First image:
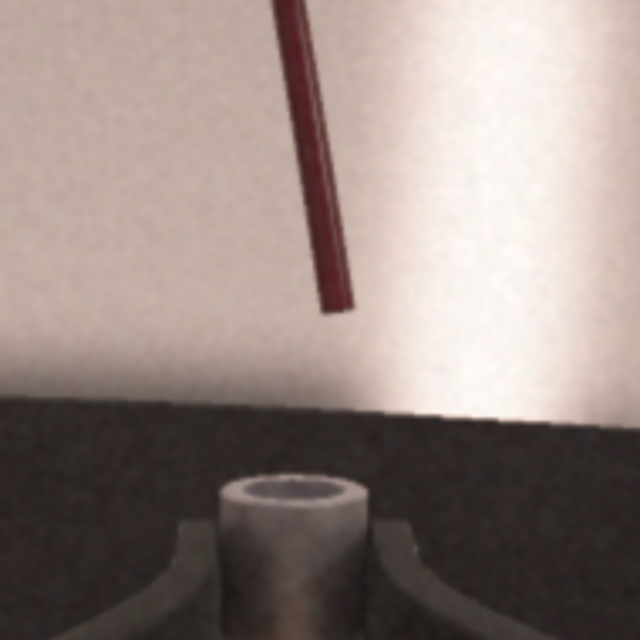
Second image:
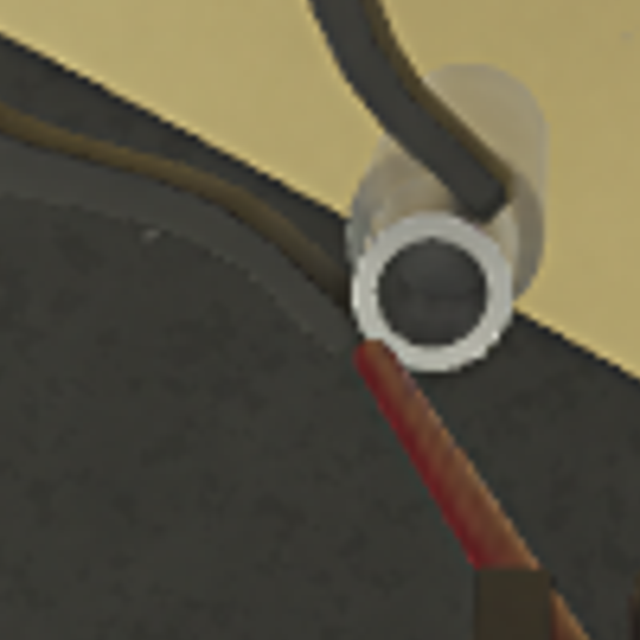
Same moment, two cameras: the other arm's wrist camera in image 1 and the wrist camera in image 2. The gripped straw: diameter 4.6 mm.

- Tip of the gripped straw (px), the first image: (338, 312)
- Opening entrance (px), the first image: (294, 489)
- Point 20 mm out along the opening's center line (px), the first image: (294, 340)
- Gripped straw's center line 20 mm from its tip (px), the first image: (314, 161)
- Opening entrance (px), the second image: (432, 293)
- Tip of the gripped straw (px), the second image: (374, 358)
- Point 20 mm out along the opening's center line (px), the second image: (424, 329)
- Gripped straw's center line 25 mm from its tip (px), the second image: (407, 409)
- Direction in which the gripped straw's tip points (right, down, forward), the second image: [-0.23, -0.35, 0.91]
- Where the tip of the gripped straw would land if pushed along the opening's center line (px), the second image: (388, 313)
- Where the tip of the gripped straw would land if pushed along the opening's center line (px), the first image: (336, 492)

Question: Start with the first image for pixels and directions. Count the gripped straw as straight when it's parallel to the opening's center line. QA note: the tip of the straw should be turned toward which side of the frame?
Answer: Left

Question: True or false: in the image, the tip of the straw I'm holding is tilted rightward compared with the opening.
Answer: True

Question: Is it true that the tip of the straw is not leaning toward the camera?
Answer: No

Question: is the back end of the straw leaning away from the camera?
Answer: yes

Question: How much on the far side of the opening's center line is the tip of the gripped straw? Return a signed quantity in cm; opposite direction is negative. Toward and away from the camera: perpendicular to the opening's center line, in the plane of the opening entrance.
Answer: -0.2

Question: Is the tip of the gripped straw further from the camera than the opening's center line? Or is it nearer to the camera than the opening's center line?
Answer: Nearer
